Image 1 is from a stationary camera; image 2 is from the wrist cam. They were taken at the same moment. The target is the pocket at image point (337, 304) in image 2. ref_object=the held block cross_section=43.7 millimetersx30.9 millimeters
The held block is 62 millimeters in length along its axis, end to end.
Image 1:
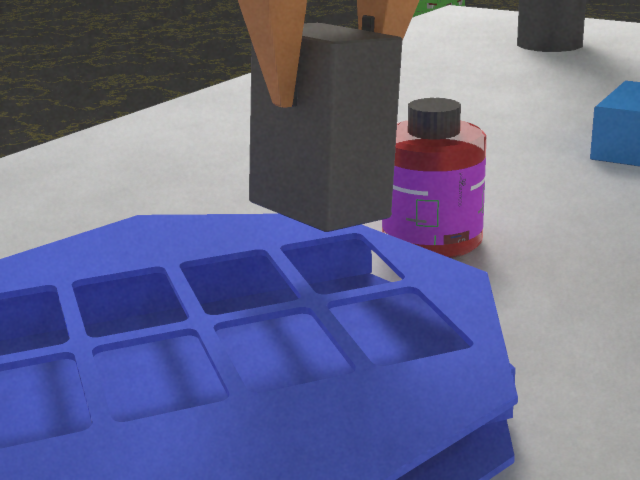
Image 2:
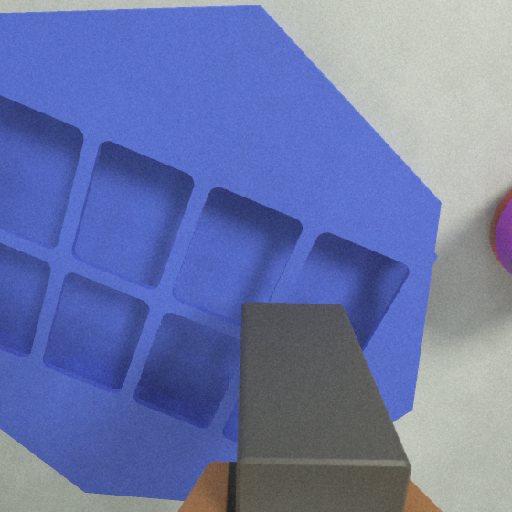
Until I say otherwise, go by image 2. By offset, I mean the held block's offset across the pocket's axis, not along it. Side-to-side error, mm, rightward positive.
-17.0 mm
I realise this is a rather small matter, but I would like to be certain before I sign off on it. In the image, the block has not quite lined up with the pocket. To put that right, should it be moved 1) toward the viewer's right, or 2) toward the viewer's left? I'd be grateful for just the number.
1
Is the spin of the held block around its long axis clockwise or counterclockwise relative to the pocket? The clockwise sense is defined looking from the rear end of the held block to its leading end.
counterclockwise
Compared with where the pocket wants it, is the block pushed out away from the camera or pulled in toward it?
Pushed out
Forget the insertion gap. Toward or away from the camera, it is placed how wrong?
Too far away from the camera
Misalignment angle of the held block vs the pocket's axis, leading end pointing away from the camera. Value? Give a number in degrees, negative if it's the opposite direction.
1
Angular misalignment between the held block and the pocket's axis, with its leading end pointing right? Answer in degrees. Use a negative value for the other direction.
-6
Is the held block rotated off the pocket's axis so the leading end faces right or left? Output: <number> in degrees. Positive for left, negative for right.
6
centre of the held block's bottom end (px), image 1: [318, 209]
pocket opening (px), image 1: [340, 261]
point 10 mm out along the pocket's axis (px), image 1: [339, 237]
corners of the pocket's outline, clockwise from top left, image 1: [277, 245], [359, 231], [408, 279], [318, 296]
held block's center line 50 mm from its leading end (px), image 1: [324, 67]
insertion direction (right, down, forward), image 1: [0.03, 0.92, 0.40]
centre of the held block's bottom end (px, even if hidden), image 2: [289, 364]
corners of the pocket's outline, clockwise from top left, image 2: [321, 228], [413, 267], [351, 371], [267, 337]
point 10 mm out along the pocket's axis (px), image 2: [339, 317]
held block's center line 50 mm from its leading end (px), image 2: [308, 498]
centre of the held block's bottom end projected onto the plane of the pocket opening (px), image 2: [291, 319]
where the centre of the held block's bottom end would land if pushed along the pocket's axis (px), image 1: [321, 281]
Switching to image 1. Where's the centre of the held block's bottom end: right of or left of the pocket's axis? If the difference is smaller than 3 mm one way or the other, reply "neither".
left
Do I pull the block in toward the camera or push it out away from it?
Push it out away from the camera, 16.4 mm.
